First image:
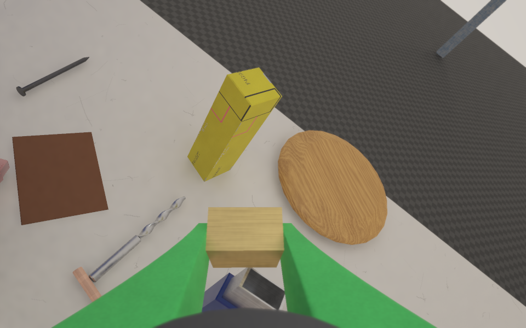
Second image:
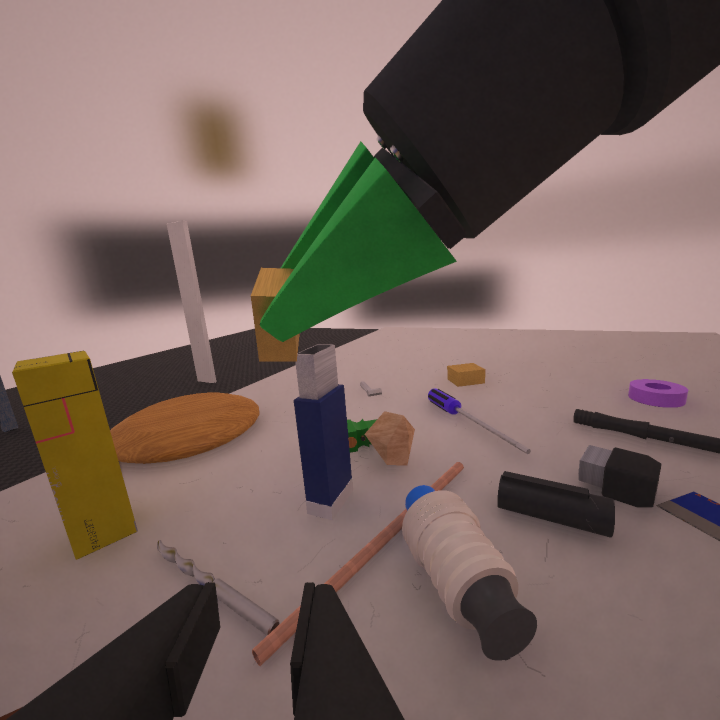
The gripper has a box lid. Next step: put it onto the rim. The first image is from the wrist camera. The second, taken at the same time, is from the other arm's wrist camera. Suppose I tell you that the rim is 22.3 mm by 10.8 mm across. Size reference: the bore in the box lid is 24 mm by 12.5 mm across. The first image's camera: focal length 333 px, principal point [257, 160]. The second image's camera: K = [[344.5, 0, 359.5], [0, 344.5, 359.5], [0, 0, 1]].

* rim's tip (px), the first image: [264, 289]
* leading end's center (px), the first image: [245, 249]
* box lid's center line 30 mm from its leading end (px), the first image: [245, 229]
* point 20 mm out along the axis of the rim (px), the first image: [285, 277]
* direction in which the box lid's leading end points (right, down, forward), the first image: [-0.03, 0.48, 0.88]
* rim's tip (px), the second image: [315, 349]
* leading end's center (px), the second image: [281, 344]
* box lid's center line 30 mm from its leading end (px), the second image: [276, 285]
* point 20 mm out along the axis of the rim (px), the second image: [311, 310]
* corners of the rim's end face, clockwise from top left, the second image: [294, 354], [317, 344], [334, 344], [313, 355]
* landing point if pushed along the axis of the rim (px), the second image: [282, 357]
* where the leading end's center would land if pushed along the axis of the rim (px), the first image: [239, 253]

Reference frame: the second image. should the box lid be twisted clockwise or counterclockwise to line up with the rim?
clockwise

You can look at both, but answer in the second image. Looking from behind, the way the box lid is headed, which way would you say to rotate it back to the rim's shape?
Clockwise.

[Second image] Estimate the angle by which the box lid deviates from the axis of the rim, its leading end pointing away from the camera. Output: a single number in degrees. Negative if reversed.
23

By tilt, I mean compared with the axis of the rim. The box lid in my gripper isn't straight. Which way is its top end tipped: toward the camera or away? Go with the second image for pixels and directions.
Toward the camera.

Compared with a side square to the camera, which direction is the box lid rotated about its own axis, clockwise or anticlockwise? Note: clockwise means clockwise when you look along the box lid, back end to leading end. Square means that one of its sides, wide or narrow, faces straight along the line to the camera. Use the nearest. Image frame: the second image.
clockwise

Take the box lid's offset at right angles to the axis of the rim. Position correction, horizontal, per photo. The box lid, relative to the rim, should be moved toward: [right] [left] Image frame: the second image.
Right

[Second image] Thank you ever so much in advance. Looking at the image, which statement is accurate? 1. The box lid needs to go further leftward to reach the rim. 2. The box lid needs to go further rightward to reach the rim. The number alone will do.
2

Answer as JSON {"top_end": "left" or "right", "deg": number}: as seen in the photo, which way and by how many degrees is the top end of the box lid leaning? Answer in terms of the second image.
{"top_end": "right", "deg": 3}

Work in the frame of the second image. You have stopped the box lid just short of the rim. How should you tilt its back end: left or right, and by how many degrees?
Left, 3°

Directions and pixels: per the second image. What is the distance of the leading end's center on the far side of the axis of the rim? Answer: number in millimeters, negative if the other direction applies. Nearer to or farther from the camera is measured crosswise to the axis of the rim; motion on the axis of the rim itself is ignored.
-10.3

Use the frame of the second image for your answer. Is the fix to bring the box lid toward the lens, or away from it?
Away from the lens, 10.3 mm.

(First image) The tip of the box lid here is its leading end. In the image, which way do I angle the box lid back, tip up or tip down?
Tip down

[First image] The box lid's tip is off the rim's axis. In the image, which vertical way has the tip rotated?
Up
